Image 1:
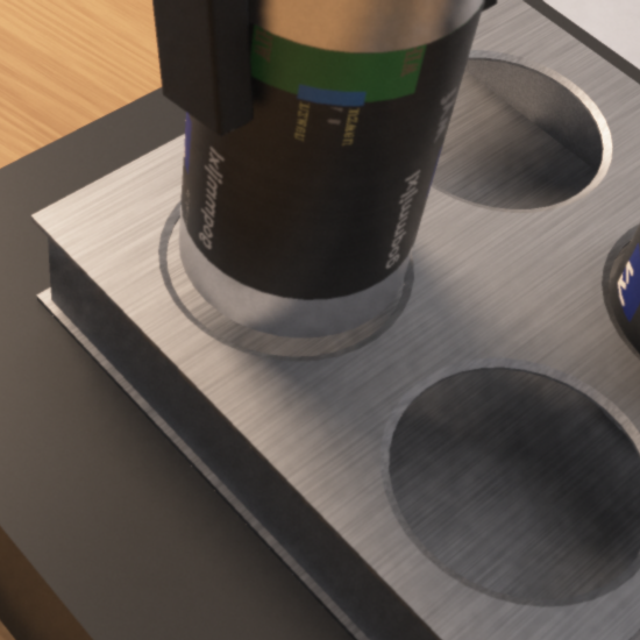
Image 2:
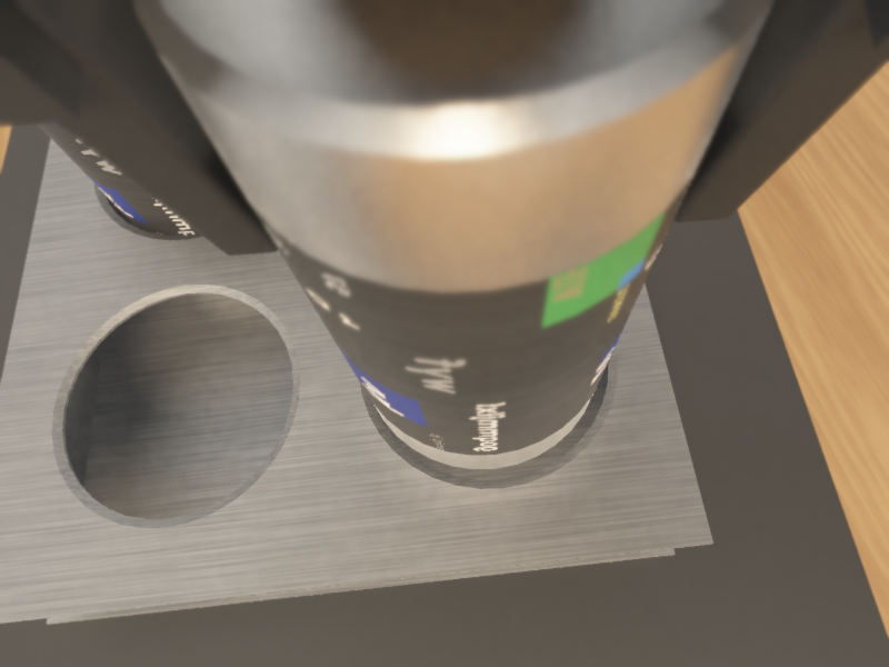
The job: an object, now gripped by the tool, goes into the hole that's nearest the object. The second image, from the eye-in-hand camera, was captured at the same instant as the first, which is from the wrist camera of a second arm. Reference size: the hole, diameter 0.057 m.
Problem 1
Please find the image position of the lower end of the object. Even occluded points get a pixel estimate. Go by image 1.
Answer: (292,251)

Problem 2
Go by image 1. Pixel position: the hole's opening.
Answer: (287,257)

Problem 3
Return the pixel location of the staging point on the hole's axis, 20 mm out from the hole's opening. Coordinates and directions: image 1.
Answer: (297,199)

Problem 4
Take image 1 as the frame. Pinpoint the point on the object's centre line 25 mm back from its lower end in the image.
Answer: (305,177)

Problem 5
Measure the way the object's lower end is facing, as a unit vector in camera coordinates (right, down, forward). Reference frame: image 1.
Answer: [-0.08, 0.59, 0.80]

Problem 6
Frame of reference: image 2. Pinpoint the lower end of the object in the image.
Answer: (480,355)

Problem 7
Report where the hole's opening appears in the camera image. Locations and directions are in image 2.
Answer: (486,357)

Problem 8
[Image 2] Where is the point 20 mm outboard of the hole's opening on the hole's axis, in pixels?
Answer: (484,322)

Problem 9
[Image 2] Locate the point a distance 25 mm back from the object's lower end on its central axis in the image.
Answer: (477,309)

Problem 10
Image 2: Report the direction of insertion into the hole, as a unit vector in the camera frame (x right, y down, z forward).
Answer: [0.08, 0.40, 0.91]

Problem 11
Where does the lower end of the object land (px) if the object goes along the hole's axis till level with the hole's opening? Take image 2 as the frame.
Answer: (480,357)

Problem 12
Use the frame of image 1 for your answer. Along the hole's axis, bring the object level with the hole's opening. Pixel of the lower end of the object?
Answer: (291,255)

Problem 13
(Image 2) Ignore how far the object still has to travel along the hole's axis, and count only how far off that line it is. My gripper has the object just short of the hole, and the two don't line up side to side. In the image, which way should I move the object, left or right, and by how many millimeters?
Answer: Right, 1 mm

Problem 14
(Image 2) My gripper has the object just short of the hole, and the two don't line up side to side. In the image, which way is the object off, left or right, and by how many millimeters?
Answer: Left, 1 mm

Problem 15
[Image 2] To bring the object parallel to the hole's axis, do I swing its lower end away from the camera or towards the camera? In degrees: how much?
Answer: 0 deg

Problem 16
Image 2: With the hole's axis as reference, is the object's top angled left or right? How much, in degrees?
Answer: 0 deg

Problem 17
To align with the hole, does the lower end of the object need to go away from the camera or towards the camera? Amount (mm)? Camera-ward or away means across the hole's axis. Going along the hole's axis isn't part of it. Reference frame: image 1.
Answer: 1 mm towards
